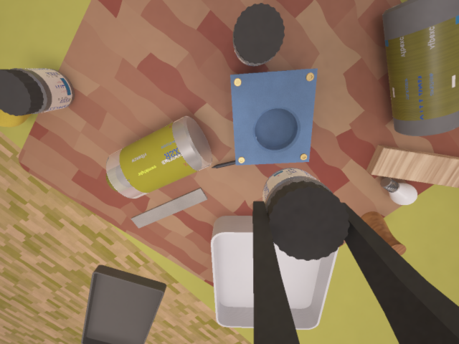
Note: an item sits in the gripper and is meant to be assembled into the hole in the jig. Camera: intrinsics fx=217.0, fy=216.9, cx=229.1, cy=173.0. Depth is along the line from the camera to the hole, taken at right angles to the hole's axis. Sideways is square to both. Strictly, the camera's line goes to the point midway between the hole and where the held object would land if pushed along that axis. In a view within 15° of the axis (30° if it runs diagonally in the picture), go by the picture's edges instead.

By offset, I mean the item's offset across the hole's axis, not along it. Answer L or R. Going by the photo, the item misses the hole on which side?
L

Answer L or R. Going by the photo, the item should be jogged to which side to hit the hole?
R

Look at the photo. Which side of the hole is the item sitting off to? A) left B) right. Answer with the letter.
A

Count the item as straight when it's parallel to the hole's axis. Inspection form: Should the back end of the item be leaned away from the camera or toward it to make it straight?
The back end should be leaned 15° away from the camera.

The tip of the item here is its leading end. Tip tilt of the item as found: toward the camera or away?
As found, the tip is tilted 15° away from the camera.

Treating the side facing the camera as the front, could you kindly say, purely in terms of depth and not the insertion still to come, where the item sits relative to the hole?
Behind it
